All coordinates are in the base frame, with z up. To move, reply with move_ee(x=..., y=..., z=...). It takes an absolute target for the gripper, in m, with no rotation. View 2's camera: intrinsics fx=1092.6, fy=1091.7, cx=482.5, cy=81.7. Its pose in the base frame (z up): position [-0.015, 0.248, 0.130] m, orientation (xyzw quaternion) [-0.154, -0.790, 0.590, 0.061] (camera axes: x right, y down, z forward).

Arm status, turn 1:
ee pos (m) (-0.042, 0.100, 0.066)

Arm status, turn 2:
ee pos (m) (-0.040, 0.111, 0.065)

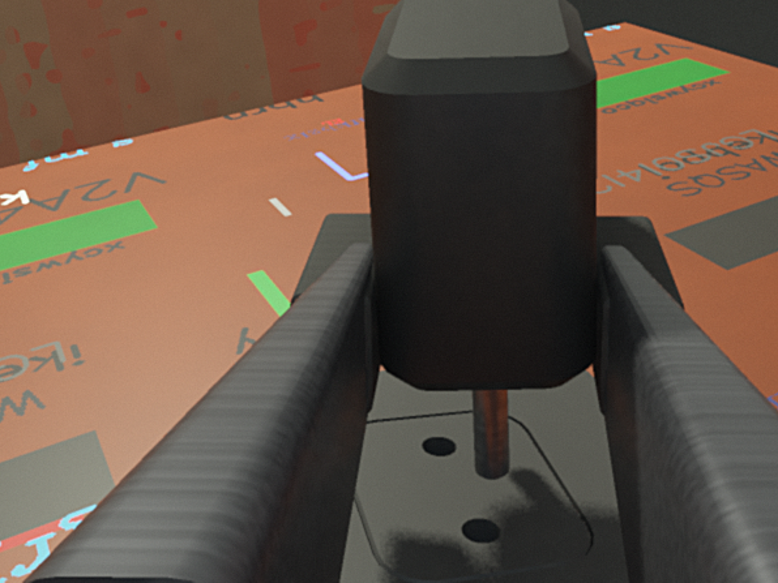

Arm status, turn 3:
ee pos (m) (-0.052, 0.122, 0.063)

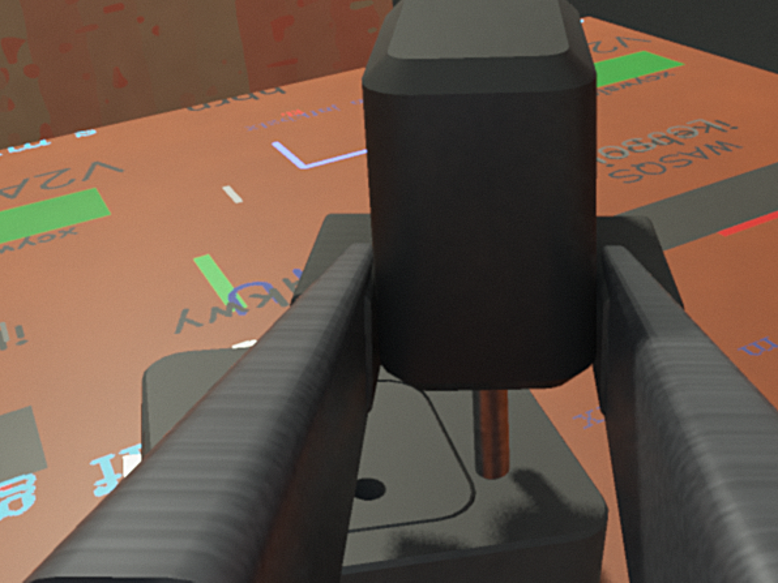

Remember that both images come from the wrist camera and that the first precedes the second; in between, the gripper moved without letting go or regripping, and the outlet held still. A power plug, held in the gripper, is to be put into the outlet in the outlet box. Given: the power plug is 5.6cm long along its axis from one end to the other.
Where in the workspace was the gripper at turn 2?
(-0.040, 0.111, 0.065)
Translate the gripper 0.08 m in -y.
move_ee(x=-0.052, y=0.042, z=0.063)
